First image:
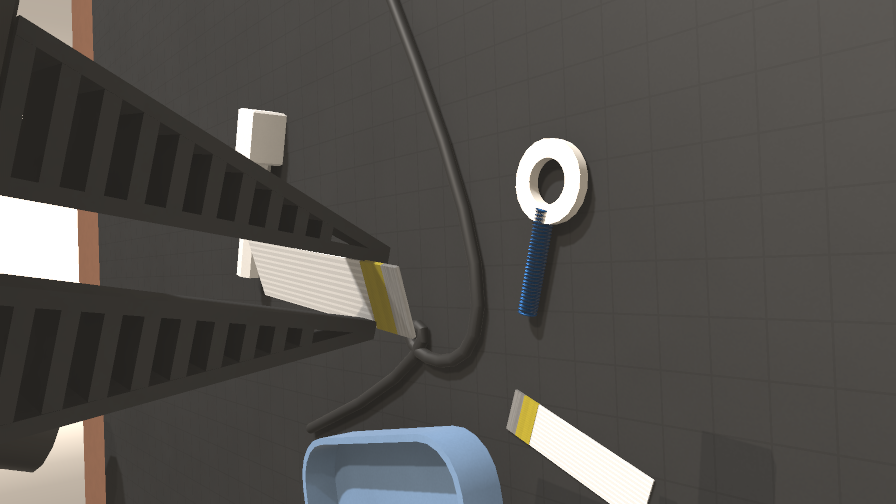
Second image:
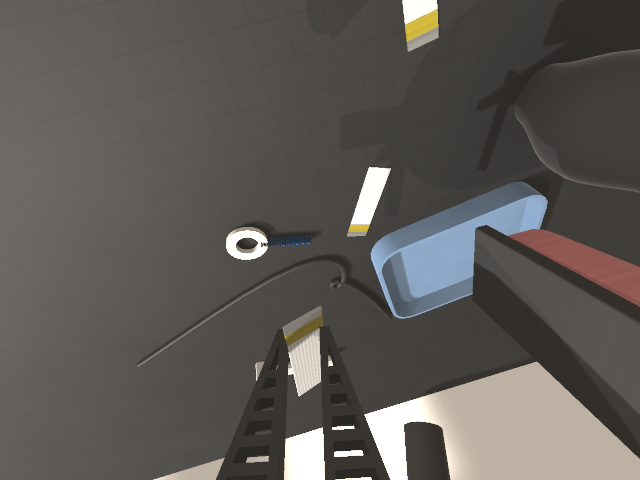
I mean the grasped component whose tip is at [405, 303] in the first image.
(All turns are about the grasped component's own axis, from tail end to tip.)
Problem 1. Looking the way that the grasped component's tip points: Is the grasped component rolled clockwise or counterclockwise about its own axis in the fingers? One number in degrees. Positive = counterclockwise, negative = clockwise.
-30.5
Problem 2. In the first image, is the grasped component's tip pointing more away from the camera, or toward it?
Toward
